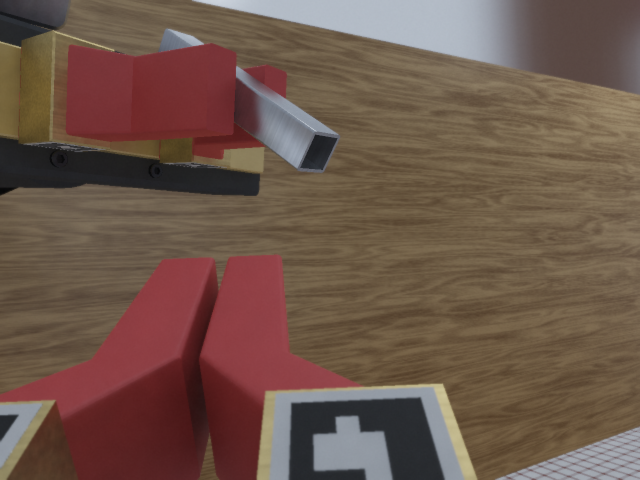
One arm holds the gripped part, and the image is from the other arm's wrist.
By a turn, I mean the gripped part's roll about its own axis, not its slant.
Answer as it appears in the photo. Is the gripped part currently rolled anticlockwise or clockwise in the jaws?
Anticlockwise
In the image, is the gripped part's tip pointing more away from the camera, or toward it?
Toward
